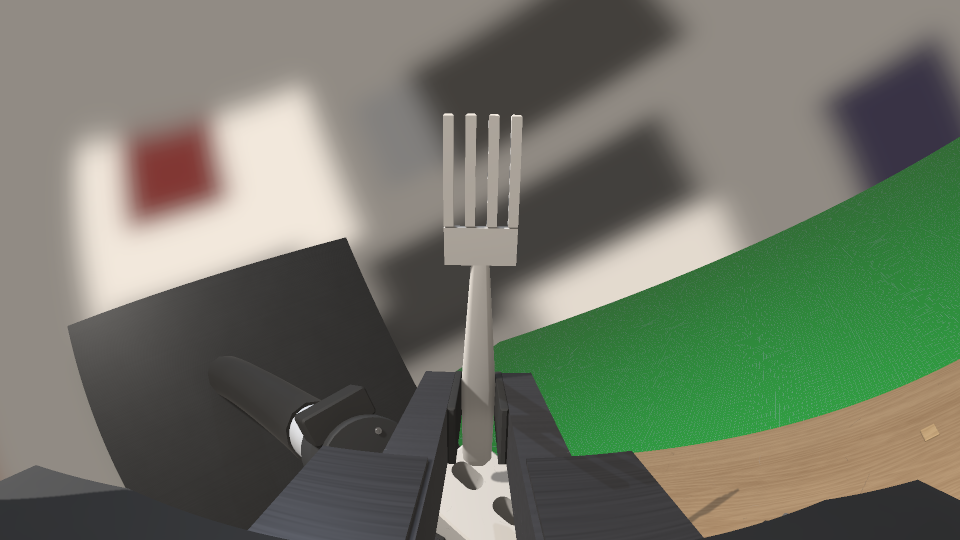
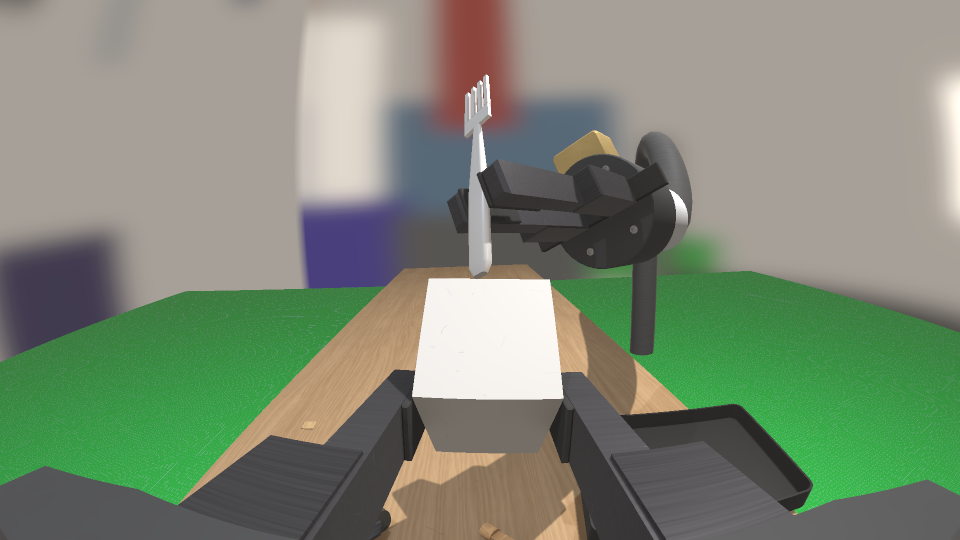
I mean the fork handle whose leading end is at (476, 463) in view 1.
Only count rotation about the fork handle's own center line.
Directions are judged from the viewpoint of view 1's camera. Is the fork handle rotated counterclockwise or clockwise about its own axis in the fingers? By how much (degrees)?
0 degrees
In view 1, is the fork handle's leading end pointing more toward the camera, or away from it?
away
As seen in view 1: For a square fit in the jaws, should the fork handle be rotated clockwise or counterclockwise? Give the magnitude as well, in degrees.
0 degrees
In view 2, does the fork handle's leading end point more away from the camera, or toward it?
toward
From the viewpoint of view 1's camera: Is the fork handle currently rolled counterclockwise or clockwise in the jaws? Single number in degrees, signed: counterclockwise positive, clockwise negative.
0
